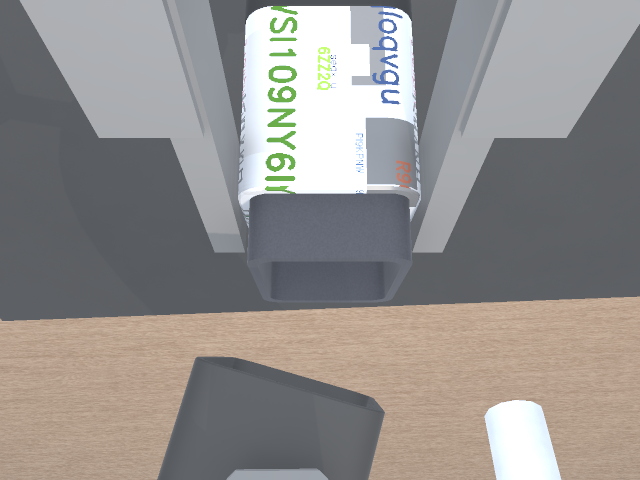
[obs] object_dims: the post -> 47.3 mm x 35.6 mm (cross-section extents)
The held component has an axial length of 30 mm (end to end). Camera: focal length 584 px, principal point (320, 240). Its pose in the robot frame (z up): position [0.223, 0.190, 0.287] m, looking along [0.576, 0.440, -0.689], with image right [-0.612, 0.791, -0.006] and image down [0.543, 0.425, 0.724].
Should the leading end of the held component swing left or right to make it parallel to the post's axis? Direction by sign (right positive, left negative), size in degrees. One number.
-16

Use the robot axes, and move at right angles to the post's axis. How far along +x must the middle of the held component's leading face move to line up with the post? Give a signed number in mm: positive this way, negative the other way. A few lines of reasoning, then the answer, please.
Move right ≈ 7.7 mm, along [-0.60, 0.80, -0.01]
Move to the far side ≈ -1.7 mm, along [0.72, 0.54, -0.44]
x: 7.7 × -0.6 + -1.7 × 0.72 = -5.8 mm
So: -5.8

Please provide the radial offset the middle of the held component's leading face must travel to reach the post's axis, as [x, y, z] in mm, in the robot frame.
[-5.9, 5.2, 0.7]

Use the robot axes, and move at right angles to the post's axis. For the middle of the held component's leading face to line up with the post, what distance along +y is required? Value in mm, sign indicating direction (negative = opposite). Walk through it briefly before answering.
Move right ≈ 7.7 mm, along [-0.60, 0.80, -0.01]
Move to the far side ≈ -1.7 mm, along [0.72, 0.54, -0.44]
y: 7.7 × 0.8 + -1.7 × 0.54 = 5.2 mm
So: 5.2

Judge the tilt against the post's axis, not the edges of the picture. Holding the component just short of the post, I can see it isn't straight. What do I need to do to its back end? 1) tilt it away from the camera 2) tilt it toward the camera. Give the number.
2

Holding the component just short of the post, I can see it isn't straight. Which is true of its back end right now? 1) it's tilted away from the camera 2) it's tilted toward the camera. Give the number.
1

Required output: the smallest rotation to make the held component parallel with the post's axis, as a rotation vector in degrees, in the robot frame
[-7, -14, 7]

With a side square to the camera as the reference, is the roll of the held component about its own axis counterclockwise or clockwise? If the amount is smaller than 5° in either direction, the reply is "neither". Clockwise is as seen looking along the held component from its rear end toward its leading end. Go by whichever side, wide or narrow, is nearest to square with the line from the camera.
neither

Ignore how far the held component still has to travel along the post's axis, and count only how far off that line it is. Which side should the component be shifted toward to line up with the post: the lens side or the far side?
the lens side

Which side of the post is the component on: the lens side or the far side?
the far side
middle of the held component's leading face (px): (296, 379)
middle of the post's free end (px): (328, 283)
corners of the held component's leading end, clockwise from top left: (187, 355), (234, 356), (373, 396), (388, 414)
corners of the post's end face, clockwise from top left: (244, 257), (416, 257), (390, 302), (264, 302)
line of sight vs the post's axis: 77°
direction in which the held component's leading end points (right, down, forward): [0.27, -0.95, 0.18]
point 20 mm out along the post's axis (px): (328, 366)
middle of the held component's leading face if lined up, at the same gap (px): (328, 379)
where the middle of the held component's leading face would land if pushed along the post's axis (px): (297, 285)
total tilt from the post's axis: 17°
